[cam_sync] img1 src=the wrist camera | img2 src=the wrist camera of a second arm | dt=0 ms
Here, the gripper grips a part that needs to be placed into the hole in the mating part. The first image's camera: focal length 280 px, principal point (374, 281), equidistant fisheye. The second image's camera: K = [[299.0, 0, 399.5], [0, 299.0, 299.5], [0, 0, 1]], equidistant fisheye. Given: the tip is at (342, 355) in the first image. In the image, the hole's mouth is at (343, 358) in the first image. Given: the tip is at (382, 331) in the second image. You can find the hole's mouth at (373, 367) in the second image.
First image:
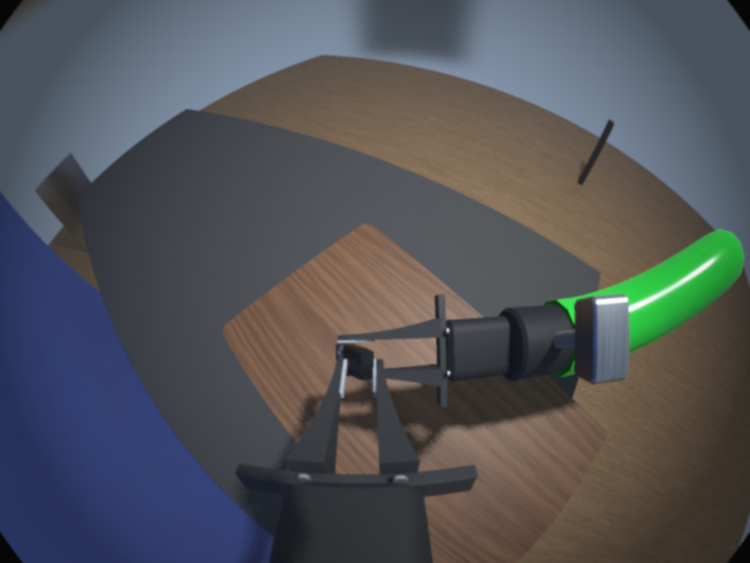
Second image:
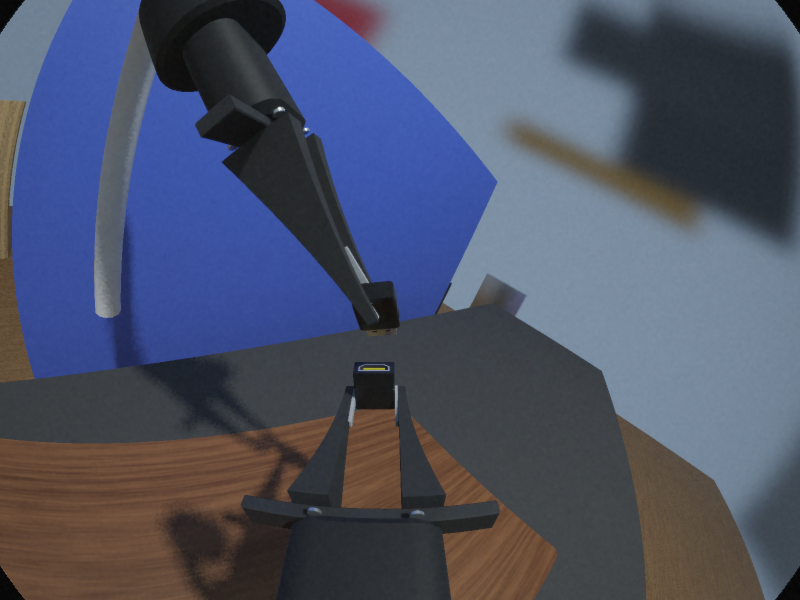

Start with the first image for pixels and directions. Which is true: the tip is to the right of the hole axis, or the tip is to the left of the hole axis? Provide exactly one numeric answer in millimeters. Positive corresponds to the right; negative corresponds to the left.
1

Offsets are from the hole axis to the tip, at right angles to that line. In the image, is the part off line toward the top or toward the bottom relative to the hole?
Toward the top

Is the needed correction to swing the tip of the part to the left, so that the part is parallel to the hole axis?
no

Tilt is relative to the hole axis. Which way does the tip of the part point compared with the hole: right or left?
Left

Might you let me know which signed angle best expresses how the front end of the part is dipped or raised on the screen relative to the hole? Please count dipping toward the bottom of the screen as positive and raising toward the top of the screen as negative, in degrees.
-4°
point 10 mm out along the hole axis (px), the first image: (342, 360)
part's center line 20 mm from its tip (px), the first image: (357, 361)
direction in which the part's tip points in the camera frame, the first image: [-0.56, 0.04, 0.83]
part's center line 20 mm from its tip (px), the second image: (376, 307)
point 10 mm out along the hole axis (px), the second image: (373, 350)
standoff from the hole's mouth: 21 mm
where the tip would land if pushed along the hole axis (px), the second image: (383, 369)
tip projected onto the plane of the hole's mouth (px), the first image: (345, 351)

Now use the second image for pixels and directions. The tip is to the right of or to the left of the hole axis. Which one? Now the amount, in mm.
right, 5 mm

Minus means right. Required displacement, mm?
5 mm
